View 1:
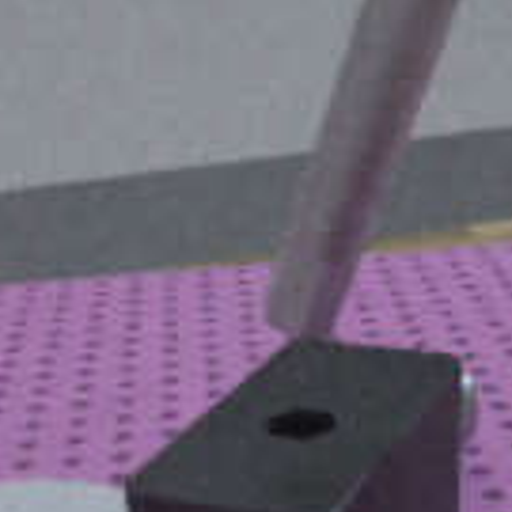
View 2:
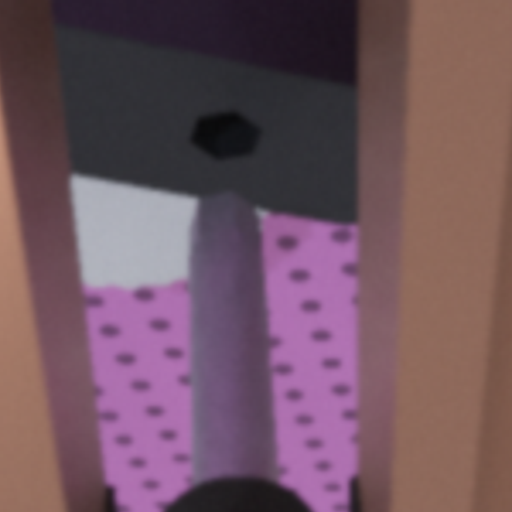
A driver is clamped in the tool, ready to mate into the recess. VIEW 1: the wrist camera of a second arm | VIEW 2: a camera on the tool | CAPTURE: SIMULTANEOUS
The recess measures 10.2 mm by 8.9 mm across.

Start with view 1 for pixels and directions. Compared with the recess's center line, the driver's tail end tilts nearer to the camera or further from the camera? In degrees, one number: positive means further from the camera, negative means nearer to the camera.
-6

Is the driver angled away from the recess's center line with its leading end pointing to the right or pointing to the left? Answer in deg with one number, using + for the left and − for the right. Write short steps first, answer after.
Leading end at (294, 323)
30 mm back along its center line: (382, 80)
If it were straight, that would be at (282, 61)
The difference has a component of 99.0 px to the right
At about 9.16 px/mm, that's 99.0 / 9.16 = 10.8 mm
Its tail end leans asin(10.8 / 30) = 21° that way, so its leading end points to the left
Answer: +21

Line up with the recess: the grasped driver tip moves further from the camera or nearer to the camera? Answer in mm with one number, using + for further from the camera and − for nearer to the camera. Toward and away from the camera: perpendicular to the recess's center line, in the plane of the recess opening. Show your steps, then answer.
View 1: leading end at (294, 323), recess at (300, 424)
View 2: leading end at (224, 220), recess at (225, 135)
Let g be the gap along the axis, d the offset away from view 1's camera, and s the offset to the right in view 1
s ≈ -0.2 mm
In view 1 it looks 12.3 mm out along the axis: 0.92 g + 0.4 d = 12.3
In view 2 it looks -0.1 mm across the axis (right is positive): -0.98 d - 0.2 s = -0.1
Solving: g = 13.3 mm, d = 0.1 mm
Answer: -0.1
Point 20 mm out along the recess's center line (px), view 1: (293, 270)
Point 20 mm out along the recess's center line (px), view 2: (224, 262)
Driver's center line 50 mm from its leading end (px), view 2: (235, 462)
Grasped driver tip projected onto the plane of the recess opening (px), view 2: (225, 136)
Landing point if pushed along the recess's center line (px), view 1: (299, 424)

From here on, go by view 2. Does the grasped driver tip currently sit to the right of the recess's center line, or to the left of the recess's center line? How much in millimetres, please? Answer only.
Left, 0.1 mm
